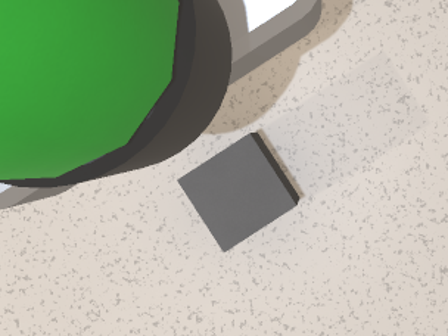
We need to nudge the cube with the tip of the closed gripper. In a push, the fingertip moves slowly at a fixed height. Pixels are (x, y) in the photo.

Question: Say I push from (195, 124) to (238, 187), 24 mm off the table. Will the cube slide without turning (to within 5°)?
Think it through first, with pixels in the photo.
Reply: In the photo, it goes mostly down.
The center of mass is at (241, 189).
The push's line passes through the center of mass.
Pushing down, through the center of mass, slides it with almost no turn.
Answer: Yes
